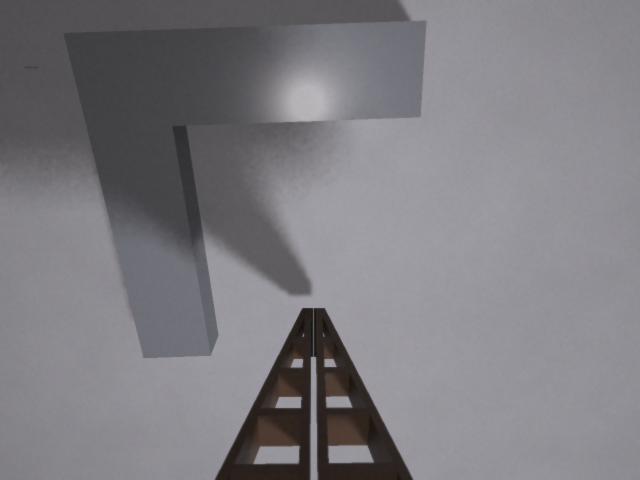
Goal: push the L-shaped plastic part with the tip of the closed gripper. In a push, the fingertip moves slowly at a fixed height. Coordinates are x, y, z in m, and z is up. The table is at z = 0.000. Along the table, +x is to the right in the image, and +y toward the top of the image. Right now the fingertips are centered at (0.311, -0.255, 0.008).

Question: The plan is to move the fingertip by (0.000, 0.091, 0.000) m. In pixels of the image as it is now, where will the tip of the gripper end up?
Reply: (313, 32)

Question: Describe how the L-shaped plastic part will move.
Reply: It slides, and turns counterclockwise by about 20° (seen from above).
